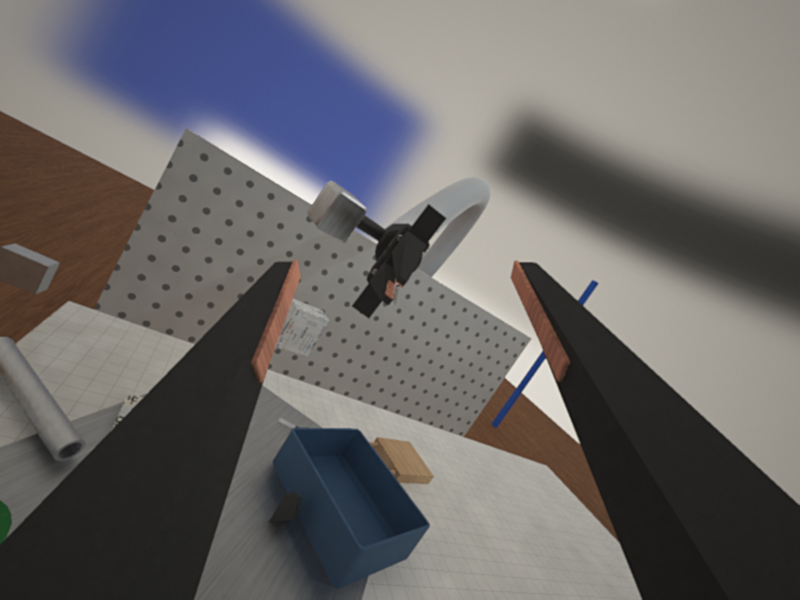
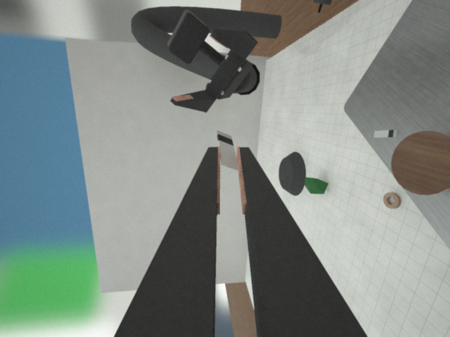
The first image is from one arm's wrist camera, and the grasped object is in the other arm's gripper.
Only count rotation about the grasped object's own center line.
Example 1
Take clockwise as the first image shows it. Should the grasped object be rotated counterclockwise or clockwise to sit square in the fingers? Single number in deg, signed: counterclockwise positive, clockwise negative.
-26
